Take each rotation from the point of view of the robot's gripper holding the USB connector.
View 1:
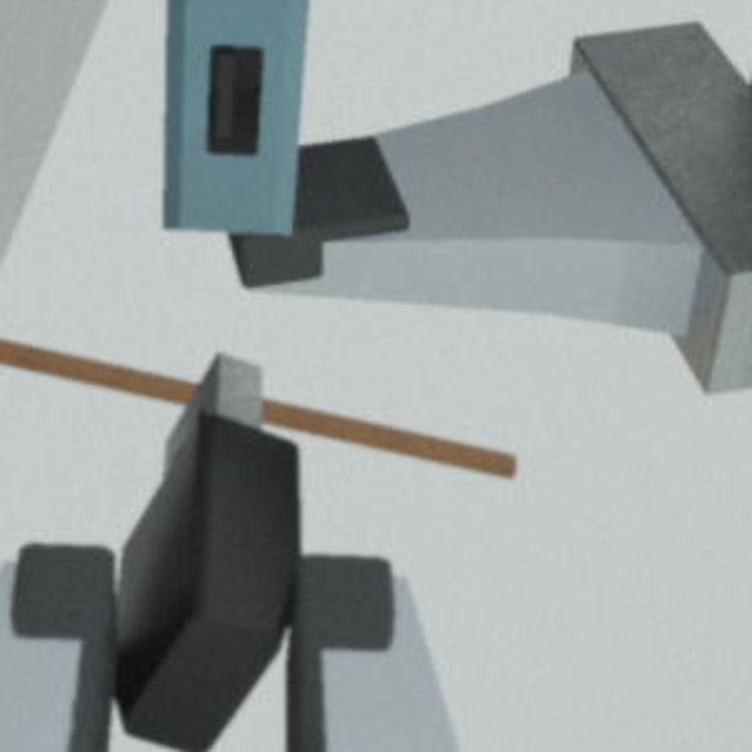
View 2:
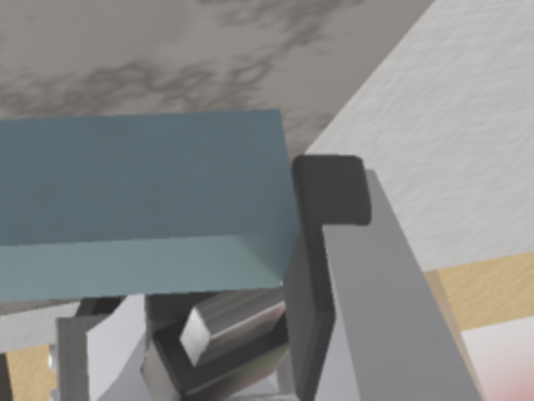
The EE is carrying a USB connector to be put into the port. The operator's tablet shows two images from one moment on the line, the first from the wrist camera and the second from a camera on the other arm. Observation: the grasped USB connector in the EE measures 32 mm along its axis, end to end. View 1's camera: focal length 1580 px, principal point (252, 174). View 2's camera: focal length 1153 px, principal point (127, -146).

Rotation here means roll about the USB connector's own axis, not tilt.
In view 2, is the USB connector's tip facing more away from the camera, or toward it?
Toward

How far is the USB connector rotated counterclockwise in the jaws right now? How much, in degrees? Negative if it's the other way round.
-22

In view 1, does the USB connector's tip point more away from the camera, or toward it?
Away
